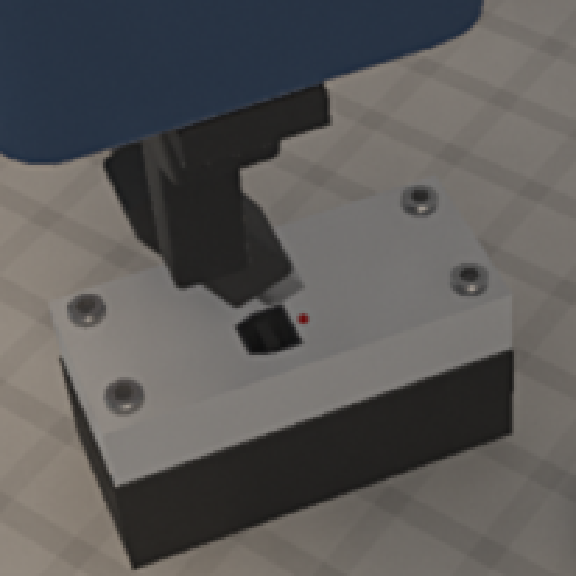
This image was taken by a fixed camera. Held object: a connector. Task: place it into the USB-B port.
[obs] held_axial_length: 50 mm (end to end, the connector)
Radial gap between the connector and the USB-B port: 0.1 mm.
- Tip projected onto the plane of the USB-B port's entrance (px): (282, 324)
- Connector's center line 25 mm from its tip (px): (212, 230)
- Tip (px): (277, 280)
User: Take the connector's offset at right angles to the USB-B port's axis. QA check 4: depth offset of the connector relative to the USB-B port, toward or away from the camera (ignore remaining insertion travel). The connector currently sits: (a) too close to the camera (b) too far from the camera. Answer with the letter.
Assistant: b
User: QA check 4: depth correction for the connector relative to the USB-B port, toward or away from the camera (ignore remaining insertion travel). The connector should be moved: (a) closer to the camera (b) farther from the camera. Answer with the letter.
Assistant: a
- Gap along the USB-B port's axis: 10.8 mm
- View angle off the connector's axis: 30°
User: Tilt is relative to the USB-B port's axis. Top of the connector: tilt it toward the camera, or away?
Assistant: Away
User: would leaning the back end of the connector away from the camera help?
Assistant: yes
